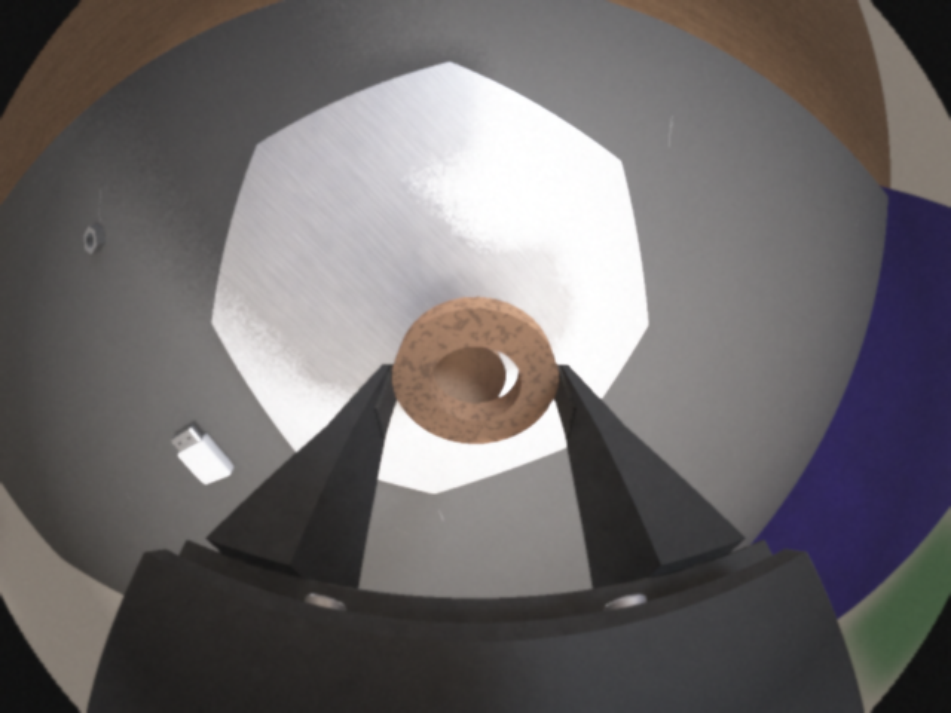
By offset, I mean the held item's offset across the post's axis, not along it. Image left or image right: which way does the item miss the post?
Image right

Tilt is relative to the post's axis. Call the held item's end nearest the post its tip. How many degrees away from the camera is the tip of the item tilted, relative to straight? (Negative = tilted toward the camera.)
-3°

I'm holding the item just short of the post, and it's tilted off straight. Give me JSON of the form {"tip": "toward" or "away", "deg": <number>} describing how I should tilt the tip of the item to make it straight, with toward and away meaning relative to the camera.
{"tip": "away", "deg": 3}

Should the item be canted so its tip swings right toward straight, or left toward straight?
Left

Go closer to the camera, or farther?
Farther.

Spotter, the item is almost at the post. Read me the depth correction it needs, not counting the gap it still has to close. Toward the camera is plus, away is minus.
-5 mm
